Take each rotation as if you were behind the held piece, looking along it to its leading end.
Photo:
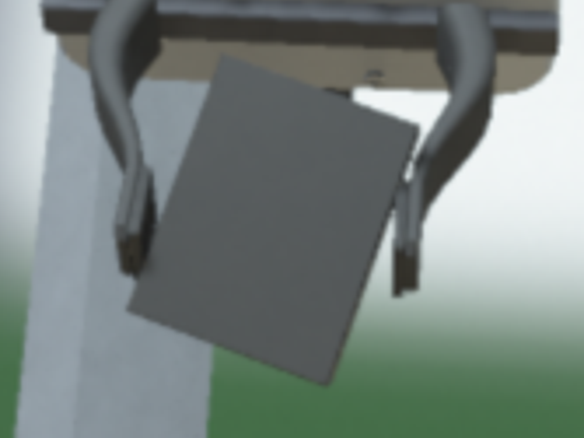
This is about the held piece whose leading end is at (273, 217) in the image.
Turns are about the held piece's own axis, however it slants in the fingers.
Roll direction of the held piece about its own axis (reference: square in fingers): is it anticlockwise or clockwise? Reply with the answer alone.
Anticlockwise
